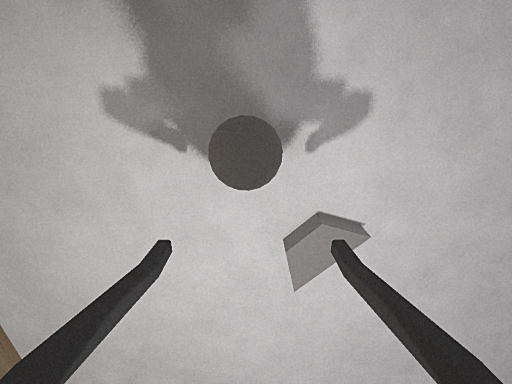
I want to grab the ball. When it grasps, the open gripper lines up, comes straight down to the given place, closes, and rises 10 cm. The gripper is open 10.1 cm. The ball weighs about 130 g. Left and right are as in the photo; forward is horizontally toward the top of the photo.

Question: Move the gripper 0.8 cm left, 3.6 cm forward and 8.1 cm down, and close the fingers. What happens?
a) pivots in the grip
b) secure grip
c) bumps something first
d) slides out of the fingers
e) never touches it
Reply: d
